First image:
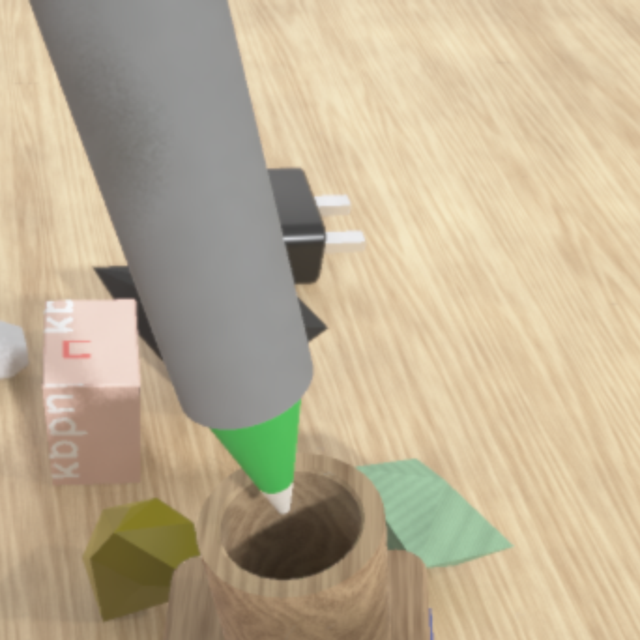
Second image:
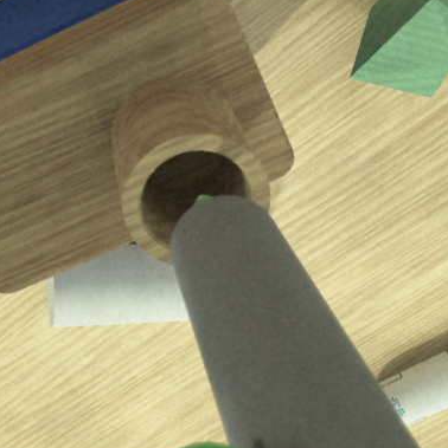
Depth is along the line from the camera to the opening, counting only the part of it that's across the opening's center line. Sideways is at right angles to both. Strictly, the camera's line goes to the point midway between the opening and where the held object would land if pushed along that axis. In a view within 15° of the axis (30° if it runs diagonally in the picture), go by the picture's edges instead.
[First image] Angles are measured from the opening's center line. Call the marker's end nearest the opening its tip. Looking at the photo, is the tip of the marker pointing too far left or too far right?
It's pointing too far right.
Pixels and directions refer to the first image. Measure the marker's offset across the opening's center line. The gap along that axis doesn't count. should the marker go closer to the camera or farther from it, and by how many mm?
closer to the camera, 1.5 mm
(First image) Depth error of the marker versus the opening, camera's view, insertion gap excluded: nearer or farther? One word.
farther
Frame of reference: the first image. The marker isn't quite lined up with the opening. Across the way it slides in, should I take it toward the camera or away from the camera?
toward
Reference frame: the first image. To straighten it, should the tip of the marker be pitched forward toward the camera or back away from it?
The tip should be pitched back away from the camera.
